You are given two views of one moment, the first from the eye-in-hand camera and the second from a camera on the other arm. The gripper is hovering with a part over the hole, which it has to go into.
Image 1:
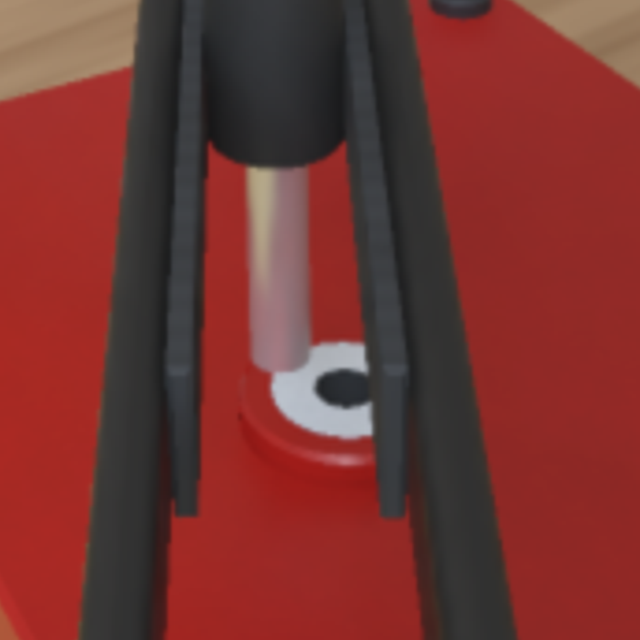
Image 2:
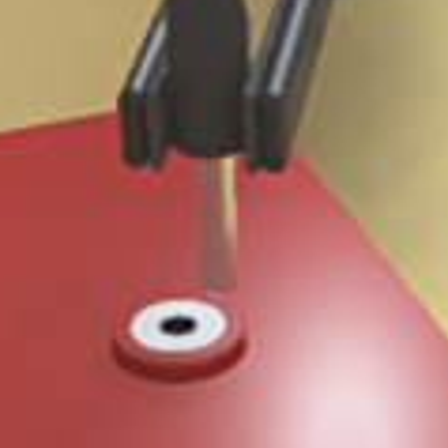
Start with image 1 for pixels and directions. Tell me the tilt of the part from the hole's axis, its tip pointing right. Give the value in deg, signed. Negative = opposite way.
0.1
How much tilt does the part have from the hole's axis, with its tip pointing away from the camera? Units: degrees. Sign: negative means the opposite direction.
0.1
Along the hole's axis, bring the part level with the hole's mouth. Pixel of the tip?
(281, 405)
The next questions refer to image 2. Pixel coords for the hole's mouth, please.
(178, 325)
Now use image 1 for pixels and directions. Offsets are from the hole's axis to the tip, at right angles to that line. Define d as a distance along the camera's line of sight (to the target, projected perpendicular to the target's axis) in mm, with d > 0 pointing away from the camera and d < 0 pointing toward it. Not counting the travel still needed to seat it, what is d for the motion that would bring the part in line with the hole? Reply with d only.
1.9
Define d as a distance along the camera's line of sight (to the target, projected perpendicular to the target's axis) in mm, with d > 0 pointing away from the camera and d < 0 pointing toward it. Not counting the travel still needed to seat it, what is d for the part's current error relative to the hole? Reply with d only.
-1.9
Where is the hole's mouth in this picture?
(345, 388)
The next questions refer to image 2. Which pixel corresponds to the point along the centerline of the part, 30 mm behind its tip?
(207, 34)
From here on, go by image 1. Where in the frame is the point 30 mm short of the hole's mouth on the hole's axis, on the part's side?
(346, 2)
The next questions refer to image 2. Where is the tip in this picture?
(219, 289)
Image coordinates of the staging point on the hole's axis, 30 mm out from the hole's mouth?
(162, 74)
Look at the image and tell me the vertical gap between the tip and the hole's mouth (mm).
3.8 mm
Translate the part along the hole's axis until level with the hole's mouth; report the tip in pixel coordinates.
(221, 319)
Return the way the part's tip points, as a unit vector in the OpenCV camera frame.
[0.07, 0.87, 0.49]
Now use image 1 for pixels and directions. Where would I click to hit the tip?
(280, 361)
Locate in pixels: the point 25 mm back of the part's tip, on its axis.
(274, 35)
